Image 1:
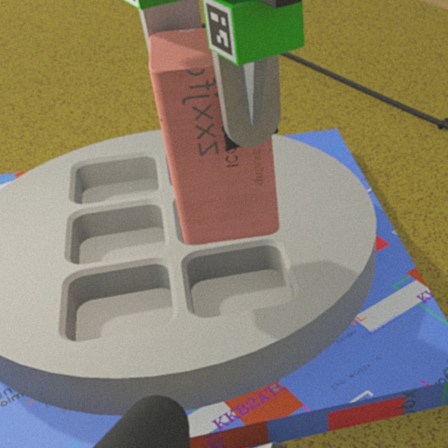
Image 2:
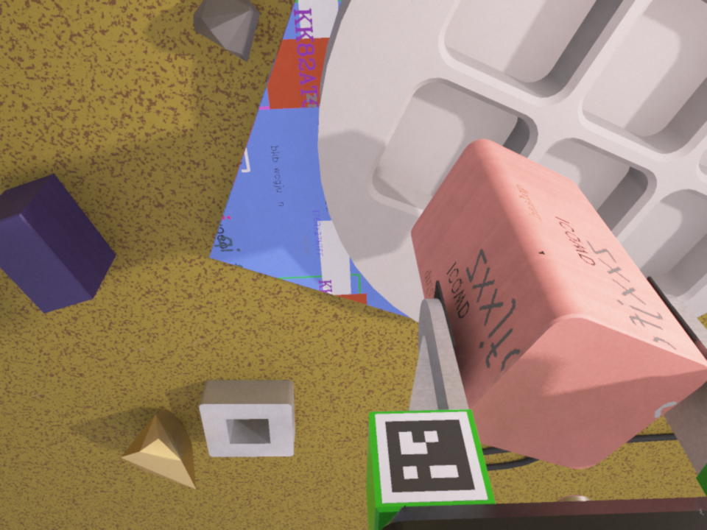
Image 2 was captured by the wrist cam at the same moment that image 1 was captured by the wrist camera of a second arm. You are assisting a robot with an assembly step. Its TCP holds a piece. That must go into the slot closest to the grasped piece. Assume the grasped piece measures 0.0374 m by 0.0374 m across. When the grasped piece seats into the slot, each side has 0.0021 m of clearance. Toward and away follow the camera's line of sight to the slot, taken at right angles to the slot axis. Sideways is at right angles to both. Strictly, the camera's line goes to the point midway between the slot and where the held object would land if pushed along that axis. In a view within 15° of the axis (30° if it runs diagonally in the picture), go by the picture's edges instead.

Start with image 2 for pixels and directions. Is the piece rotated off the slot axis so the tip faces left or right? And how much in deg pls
0°

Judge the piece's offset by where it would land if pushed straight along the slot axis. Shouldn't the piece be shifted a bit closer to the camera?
Yes

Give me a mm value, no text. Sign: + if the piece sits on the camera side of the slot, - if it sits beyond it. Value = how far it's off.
-7.1

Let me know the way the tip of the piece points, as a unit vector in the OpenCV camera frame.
[-0.04, -0.61, 0.79]

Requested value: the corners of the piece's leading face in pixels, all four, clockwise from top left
[475, 134], [581, 186], [505, 276], [406, 237]

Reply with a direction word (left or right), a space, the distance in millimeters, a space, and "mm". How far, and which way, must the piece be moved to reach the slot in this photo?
left 5.4 mm

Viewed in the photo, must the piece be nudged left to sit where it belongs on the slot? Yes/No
Yes

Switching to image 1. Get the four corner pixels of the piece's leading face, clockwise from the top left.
[182, 196], [267, 185], [280, 233], [185, 246]

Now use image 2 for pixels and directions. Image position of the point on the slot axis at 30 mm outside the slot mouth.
[469, 210]

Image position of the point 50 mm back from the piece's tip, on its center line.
[546, 335]

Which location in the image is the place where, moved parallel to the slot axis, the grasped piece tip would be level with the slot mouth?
[473, 171]

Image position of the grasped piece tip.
[491, 212]

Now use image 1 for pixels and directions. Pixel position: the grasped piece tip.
[229, 214]

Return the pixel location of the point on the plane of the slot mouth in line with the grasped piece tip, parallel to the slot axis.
[236, 262]

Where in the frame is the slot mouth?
[238, 275]

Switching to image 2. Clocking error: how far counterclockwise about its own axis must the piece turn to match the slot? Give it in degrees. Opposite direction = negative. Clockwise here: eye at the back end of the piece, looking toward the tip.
3

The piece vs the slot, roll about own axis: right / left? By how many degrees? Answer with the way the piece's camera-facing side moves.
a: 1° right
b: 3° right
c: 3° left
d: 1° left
b

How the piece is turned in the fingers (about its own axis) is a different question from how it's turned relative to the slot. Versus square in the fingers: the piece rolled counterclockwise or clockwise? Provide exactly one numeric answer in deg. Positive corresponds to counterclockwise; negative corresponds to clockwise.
-26

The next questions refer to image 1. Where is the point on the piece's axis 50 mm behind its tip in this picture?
[212, 97]

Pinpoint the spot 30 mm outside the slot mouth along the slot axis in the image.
[229, 216]

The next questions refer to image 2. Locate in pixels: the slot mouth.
[450, 161]

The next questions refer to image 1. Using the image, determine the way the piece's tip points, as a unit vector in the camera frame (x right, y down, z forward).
[0.02, 0.76, 0.65]

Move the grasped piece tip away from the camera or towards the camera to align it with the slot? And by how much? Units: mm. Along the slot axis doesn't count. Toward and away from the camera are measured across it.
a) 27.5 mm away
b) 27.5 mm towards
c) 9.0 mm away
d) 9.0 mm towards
d
